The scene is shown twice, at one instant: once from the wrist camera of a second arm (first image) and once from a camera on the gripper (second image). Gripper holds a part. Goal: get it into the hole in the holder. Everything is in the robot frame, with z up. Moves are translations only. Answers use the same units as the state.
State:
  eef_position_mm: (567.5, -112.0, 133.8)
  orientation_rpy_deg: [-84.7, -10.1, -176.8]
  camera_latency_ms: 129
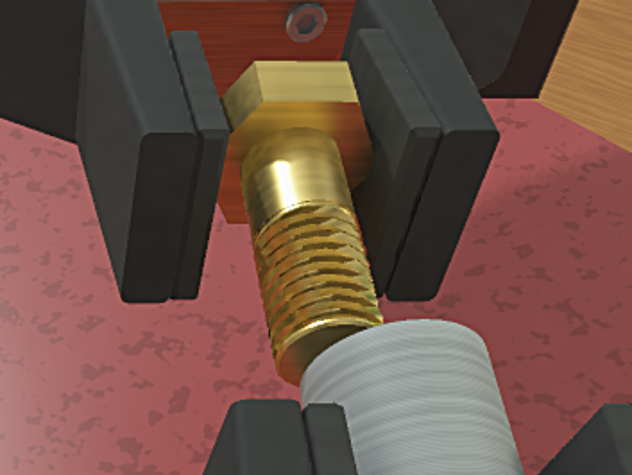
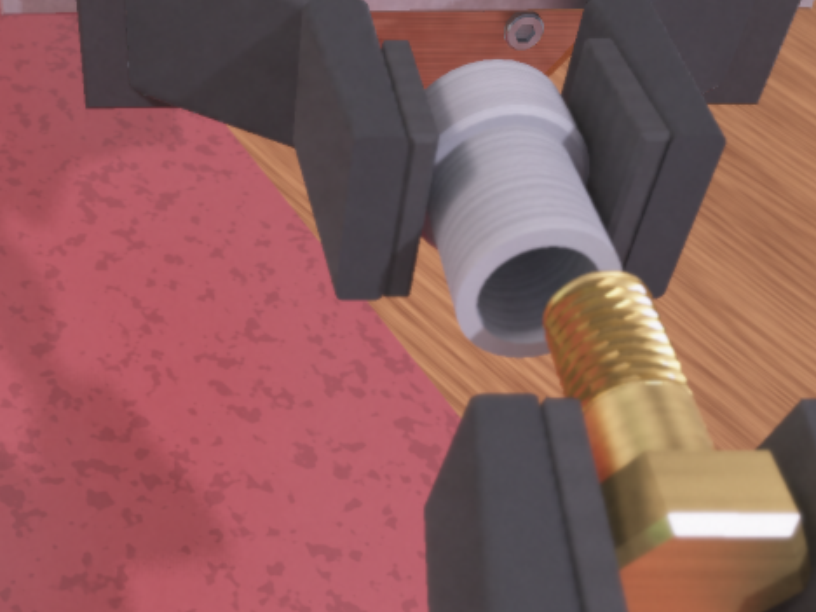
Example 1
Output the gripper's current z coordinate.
133.8

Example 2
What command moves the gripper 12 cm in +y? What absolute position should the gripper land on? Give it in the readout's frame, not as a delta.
(567.5, 8.0, 133.8)
